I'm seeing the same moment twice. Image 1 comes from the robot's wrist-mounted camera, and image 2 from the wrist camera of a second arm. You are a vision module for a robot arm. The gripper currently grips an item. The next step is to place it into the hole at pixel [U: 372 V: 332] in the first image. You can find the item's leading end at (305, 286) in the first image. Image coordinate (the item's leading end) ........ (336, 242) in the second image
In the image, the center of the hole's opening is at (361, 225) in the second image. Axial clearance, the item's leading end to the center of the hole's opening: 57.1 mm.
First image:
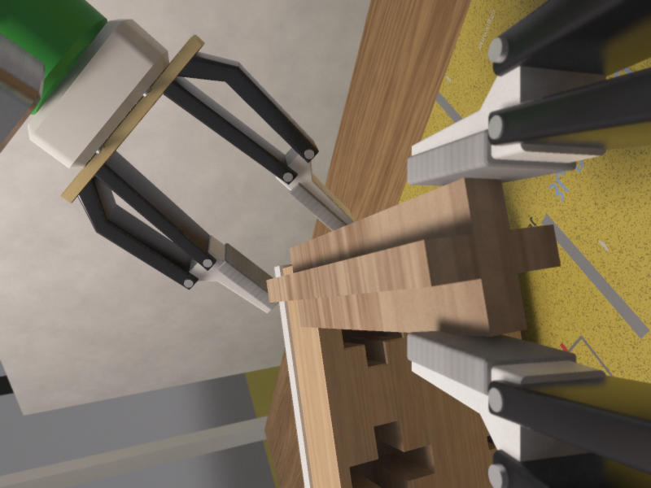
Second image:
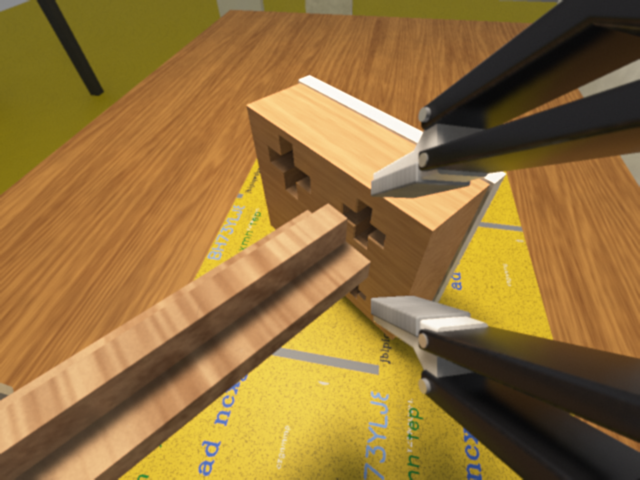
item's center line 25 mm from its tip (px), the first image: (323, 283)
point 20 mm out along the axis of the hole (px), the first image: (387, 333)
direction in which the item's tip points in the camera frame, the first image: [-0.34, 0.12, 0.93]
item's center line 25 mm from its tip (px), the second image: (291, 274)
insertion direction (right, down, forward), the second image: [0.76, -0.51, 0.41]
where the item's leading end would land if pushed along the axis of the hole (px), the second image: (419, 184)
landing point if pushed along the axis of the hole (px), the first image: (275, 290)
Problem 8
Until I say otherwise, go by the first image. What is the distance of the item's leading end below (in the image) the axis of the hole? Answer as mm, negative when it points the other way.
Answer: -26.1
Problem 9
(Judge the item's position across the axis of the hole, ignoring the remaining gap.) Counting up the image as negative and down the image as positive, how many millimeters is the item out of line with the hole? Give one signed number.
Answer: -26.1 mm
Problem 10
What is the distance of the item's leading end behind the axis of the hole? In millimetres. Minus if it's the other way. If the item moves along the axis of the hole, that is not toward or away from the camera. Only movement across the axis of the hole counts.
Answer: -62.3
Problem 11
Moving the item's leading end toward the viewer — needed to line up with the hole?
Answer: no
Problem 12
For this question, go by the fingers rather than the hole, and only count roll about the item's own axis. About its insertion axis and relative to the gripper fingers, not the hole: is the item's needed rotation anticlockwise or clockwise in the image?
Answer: clockwise
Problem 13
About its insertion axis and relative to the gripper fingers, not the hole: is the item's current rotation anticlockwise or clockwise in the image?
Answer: anticlockwise
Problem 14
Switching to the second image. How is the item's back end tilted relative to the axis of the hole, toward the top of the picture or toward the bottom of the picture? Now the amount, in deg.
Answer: 0.2 degrees down
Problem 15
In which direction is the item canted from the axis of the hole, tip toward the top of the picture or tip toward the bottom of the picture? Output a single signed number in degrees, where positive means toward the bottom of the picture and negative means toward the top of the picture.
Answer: -0.2
